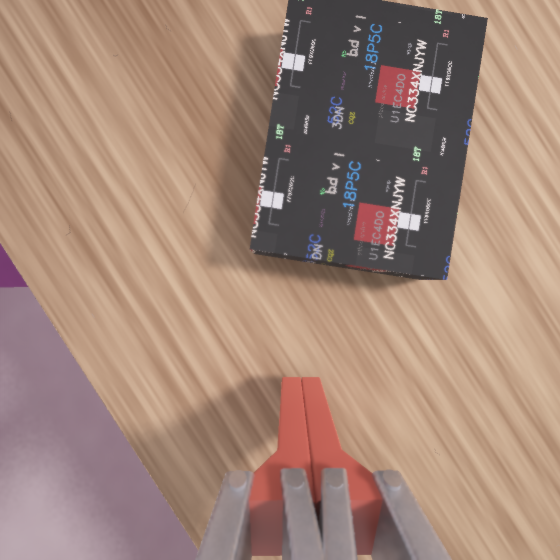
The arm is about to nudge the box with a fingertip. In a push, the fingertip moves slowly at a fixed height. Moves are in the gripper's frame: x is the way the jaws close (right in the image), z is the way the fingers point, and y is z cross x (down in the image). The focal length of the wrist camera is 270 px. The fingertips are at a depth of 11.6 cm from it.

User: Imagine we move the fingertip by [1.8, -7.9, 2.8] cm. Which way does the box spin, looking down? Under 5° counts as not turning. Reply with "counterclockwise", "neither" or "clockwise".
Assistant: neither

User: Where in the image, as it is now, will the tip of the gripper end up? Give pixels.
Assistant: [341, 204]
